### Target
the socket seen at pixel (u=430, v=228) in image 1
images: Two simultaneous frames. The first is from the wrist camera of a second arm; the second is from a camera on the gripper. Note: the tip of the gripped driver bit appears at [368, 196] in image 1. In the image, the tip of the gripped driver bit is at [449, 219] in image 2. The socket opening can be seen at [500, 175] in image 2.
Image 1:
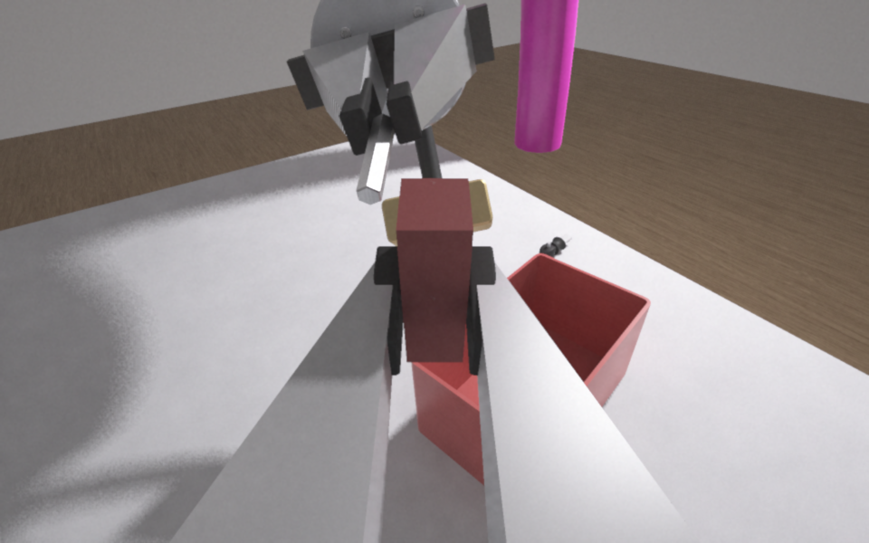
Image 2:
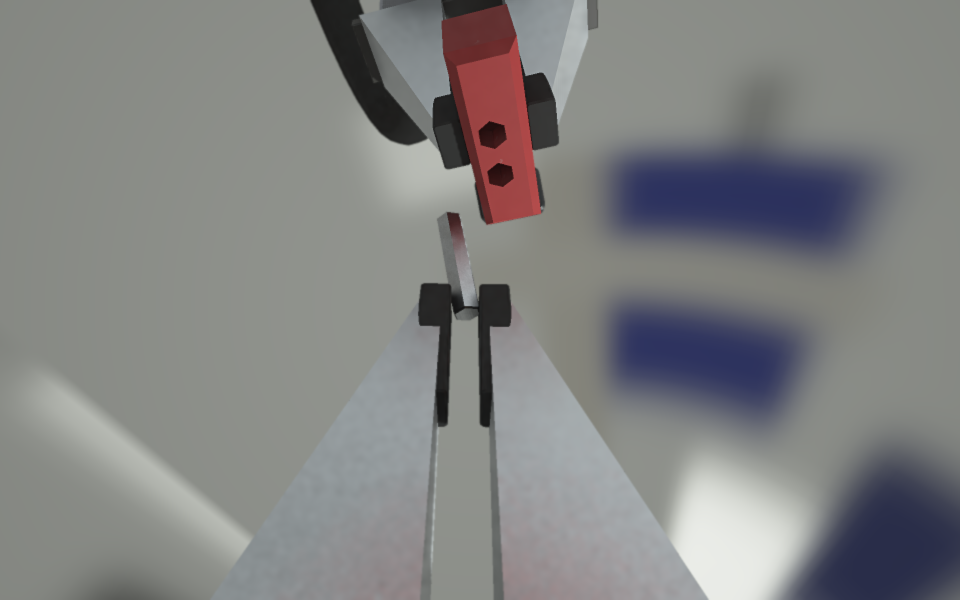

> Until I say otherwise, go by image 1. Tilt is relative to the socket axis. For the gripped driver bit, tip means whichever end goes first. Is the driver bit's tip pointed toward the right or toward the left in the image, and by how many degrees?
Toward the left, 3°
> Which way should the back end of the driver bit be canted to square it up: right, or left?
It should be canted left.
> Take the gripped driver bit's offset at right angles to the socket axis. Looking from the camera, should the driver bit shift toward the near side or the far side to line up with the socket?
Far side
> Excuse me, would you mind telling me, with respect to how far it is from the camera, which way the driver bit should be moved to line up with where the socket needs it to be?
Farther from the camera
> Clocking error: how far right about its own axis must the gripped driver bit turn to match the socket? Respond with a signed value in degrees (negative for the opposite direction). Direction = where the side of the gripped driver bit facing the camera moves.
1
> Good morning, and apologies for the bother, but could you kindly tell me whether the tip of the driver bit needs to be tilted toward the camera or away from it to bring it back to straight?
Toward
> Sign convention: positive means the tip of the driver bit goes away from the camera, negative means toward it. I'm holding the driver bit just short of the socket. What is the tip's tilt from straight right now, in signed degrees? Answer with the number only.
11
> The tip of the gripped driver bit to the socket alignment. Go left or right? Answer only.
right
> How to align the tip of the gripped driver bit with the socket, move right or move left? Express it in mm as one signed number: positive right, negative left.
18.4
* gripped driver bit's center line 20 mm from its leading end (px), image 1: [378, 149]
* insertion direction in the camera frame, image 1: [0.00, 0.71, -0.71]
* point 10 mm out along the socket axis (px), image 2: [504, 196]
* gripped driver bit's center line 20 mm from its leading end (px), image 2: [459, 273]
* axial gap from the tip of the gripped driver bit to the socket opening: 2.4 mm
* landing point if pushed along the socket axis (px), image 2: [448, 214]
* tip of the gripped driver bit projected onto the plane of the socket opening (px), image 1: [367, 201]
